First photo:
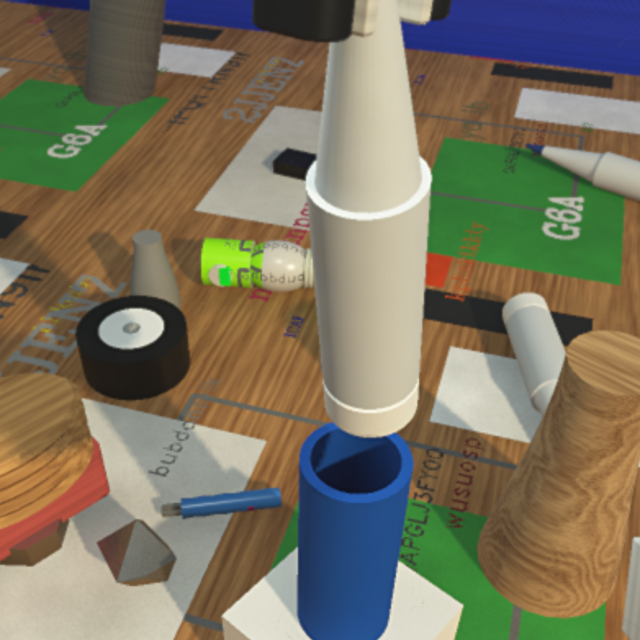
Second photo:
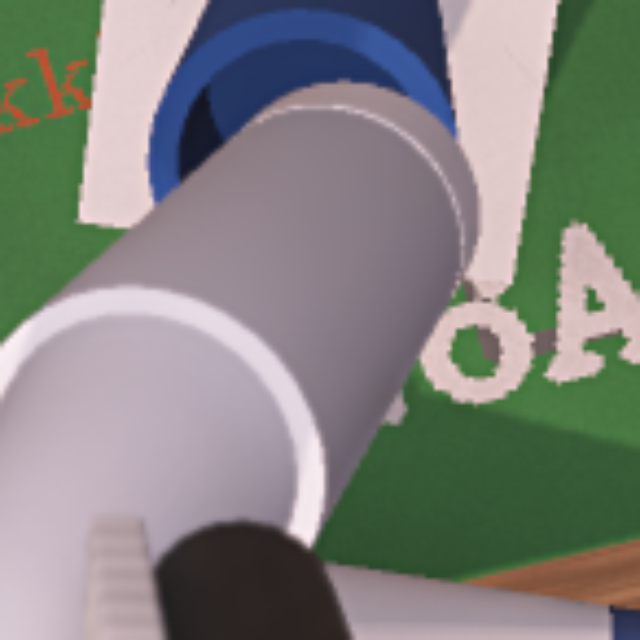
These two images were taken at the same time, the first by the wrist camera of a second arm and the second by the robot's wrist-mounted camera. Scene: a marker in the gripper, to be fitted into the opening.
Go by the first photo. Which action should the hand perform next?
Swing the marker's tail end 4° to the right and 9° away from the viewer, pivoting on its leading end. Shift the marker 2.0 mm to the left and 3.3 mm toward the viewer. Then push it straight in.
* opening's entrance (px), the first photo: (356, 459)
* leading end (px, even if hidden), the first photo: (370, 402)
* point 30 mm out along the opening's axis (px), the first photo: (365, 349)
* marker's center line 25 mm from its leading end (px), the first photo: (369, 316)
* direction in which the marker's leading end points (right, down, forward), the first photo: [0.09, 0.61, 0.79]
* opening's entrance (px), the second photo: (302, 163)
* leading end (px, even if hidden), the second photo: (350, 207)
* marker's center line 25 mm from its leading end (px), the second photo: (273, 303)
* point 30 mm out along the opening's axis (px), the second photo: (286, 261)
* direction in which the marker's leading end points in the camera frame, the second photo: [0.33, -0.21, 0.92]
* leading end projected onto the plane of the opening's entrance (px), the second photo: (353, 166)
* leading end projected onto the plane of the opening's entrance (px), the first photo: (366, 448)
